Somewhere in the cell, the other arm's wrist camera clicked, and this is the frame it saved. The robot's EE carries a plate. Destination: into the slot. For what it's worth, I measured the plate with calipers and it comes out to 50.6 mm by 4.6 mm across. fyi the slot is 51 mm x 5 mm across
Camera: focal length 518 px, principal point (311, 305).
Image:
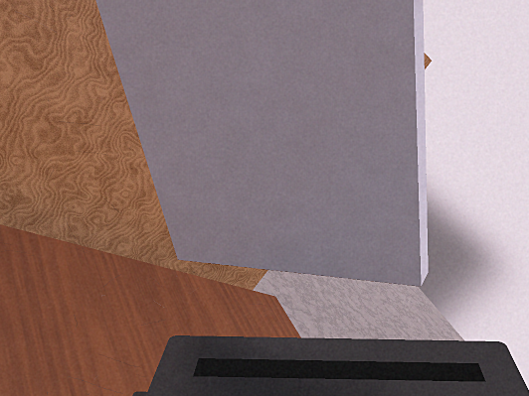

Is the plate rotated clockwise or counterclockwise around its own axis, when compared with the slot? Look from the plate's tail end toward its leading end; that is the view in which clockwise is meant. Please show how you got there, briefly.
Across its leading end, its midline runs from (184, 255) to (424, 280)
Matched to the slot, that would run from (161, 281) to (427, 250)
So it's rolled about 24° clockwise
Answer: Clockwise
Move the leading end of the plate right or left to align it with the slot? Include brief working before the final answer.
Leading end at (291, 266), slot at (338, 369)
Gap along the axis ≈ 12.8 mm
Pushed straight in, it lands at (292, 321)
Its miss has a component of 47.7 px left
Scale that way ≈ 5.26 px/mm
Offset = 47.7 / 5.26 = 9.1 mm
Answer: Right
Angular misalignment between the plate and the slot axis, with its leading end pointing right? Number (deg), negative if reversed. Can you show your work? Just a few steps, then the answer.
Leading end at (291, 266)
30 mm back along its center line: (261, 100)
If it were straight, that would be at (290, 98)
The difference has a component of 29.1 px left
At about 6.37 px/mm, that's 29.1 / 6.37 = 4.6 mm
Its tail end leans asin(4.6 / 30) = 9° that way, so its leading end points right
Answer: 9
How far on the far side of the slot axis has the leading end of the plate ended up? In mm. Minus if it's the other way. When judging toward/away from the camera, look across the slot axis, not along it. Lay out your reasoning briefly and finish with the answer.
Leading end at (291, 266), slot at (338, 369)
Gap along the axis ≈ 12.8 mm
Pushed straight in, it lands at (292, 321)
Its miss has a component of 46.7 px away from the camera
Scale that way ≈ 3.21 px/mm
Offset = 46.7 / 3.21 = 14.5 mm
Answer: 14.5
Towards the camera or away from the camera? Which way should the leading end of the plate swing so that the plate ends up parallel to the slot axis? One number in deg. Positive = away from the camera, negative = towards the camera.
0
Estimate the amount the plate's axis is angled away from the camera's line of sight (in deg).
62
